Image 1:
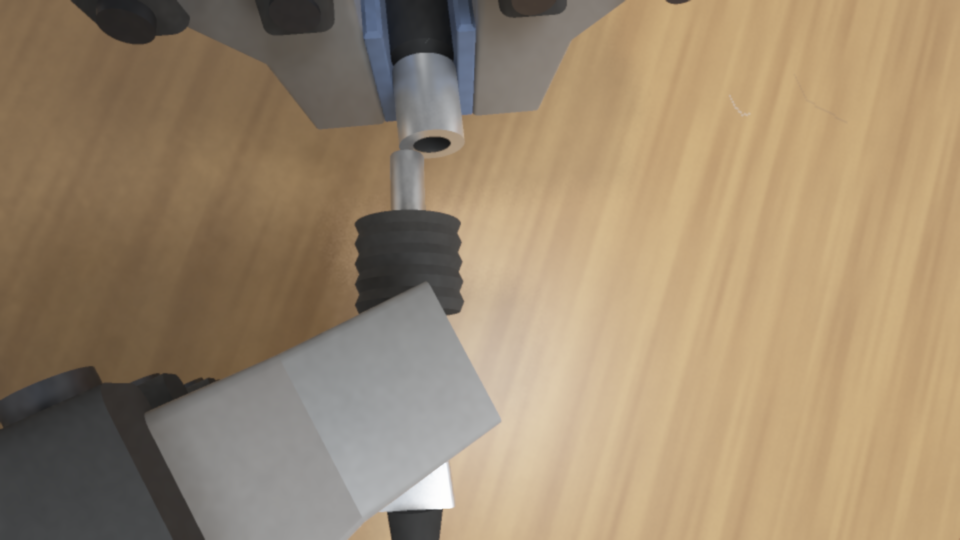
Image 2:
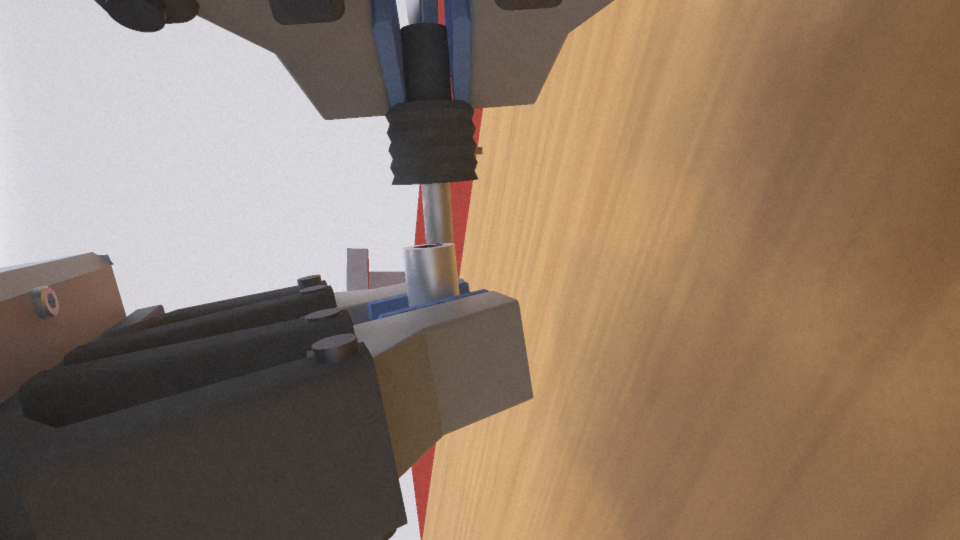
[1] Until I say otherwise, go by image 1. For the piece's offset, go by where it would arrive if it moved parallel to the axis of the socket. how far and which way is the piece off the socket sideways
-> 3 mm left
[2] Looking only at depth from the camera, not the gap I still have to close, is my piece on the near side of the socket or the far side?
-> It's on the far side.
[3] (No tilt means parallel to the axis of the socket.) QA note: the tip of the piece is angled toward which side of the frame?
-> Right
